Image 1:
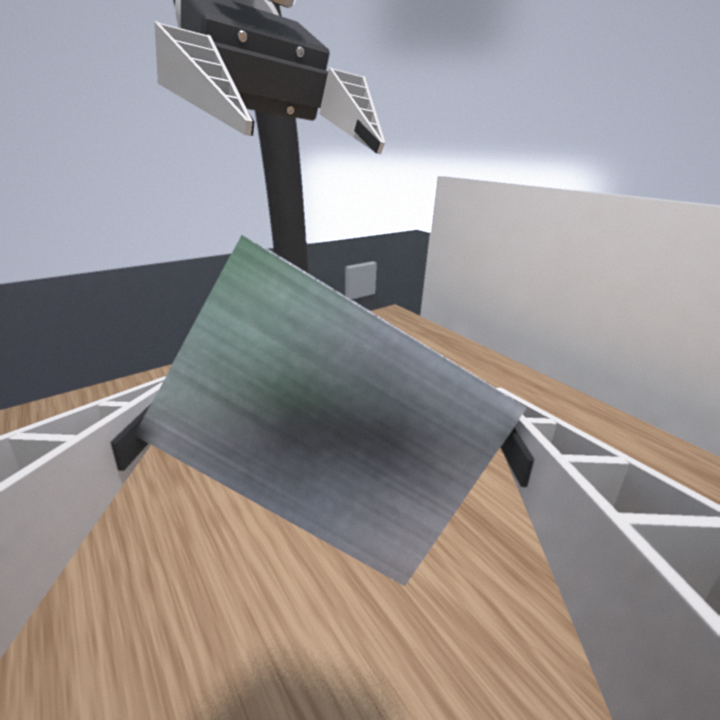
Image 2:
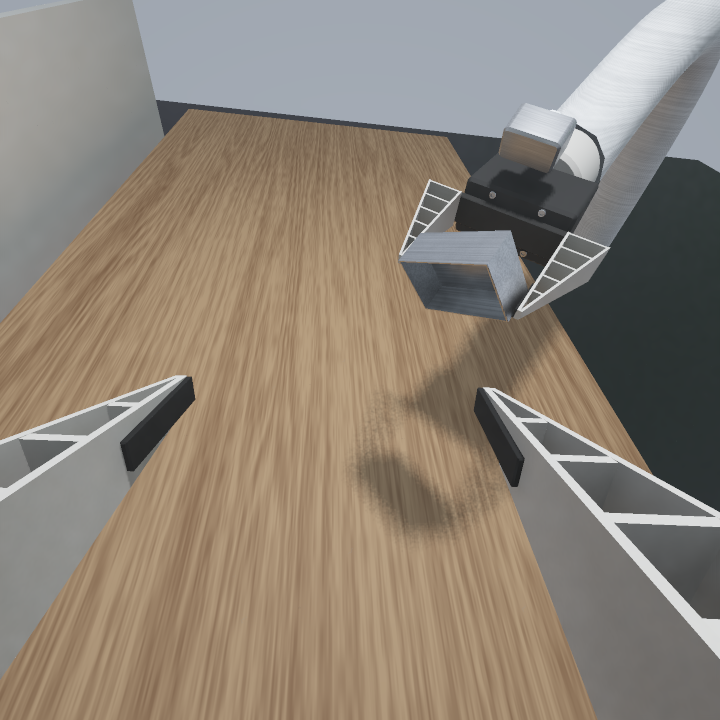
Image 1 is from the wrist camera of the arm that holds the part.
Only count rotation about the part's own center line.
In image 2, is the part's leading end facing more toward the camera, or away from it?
toward
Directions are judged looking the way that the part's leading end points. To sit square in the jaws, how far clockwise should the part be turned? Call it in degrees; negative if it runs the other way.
-29
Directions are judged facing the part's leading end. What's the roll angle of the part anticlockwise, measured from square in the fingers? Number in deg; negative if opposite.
29
